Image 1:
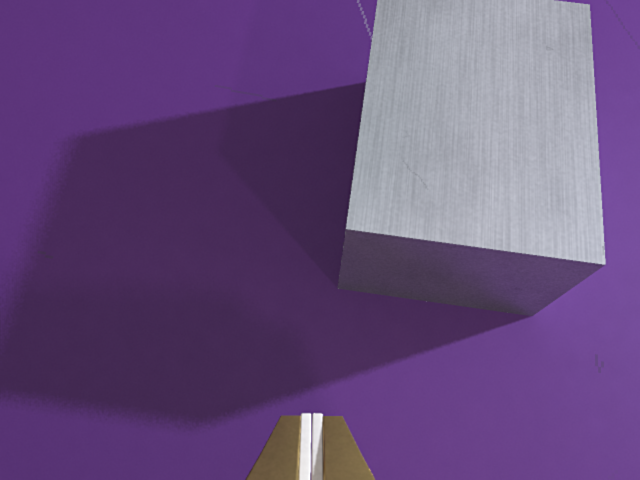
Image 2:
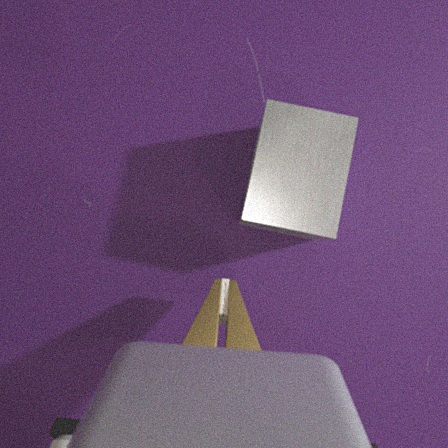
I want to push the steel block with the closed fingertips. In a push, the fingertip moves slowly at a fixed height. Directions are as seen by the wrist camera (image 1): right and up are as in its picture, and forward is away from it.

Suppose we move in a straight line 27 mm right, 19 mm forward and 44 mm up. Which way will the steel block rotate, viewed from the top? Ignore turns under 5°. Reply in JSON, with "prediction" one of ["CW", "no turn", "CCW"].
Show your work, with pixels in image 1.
The push goes from (311, 433) to (425, 220).
In image 1, it goes mostly up.
The center of mass is at (458, 152).
The push's line passes through the center of mass.
Pushing up, through the center of mass, slides it with almost no turn.
Answer: {"prediction": "no turn"}
